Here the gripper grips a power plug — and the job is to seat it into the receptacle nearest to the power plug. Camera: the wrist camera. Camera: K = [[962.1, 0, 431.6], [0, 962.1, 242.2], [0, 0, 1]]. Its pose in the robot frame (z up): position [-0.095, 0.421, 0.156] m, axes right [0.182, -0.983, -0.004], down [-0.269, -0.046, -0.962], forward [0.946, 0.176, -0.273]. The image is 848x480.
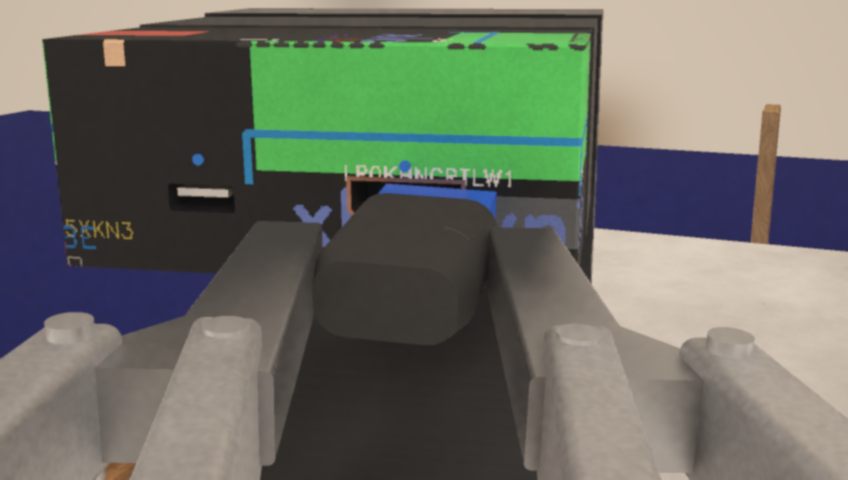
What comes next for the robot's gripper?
Swing the power plug's tail end 3.0° toward the top of the picture, pivoting on its tip. Turn it 2.2° counterclockwise, as seen from its tail end. Move the power plug 6.2 mm left. Then guide it straight in.
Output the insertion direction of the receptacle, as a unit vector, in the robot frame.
[1.00, 0.00, 0.00]
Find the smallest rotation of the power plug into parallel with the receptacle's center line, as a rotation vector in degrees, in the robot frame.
[0, 3, 0]
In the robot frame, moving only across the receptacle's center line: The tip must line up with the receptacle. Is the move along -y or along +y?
+y
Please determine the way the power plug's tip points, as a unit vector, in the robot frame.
[1.00, 0.00, 0.05]
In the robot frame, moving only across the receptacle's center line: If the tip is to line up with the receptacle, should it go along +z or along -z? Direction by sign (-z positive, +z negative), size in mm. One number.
-0.3
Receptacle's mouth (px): (405, 206)
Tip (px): (440, 210)
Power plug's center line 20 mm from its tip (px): (417, 247)
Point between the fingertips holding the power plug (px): (405, 257)
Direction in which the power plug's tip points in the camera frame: [0.18, -0.32, 0.93]
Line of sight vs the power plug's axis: 19.6°
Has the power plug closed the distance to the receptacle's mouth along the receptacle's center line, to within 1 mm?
Yes
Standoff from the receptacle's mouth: 0.4 mm
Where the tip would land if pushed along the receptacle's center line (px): (441, 209)
